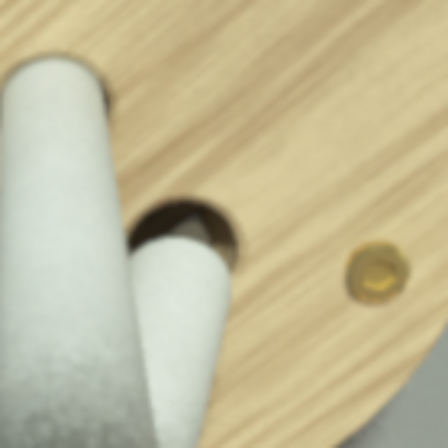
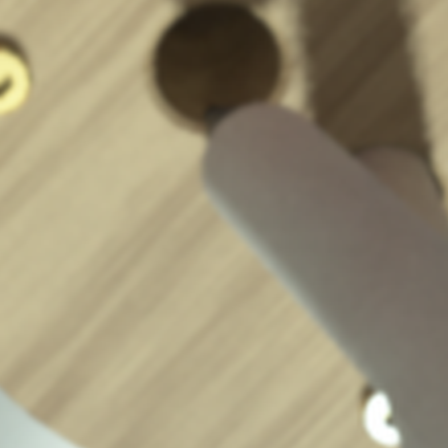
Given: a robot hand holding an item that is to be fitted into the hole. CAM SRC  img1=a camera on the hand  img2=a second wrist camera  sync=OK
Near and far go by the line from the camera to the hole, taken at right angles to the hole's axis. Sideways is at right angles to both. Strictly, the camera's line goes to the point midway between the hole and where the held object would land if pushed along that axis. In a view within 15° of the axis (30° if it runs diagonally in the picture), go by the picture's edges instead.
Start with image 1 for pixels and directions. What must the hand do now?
Tilt the item's back end 11° right, pivoting on its leading end. Move the item 1.8 mm left and 2.9 mm farther from the camera. Then guide it straight in.
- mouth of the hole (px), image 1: [181, 255]
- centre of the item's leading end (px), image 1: [195, 219]
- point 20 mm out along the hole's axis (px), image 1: [201, 341]
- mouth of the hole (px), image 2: [218, 66]
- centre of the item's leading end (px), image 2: [209, 112]
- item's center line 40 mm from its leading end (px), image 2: [378, 279]
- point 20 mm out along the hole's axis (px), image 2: [241, 162]
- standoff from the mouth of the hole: 0.2 mm
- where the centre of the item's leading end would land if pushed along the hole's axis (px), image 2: [209, 111]
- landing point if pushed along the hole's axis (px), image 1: [194, 218]
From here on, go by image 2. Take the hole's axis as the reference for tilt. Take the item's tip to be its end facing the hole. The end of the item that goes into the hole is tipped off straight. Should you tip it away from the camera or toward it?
toward
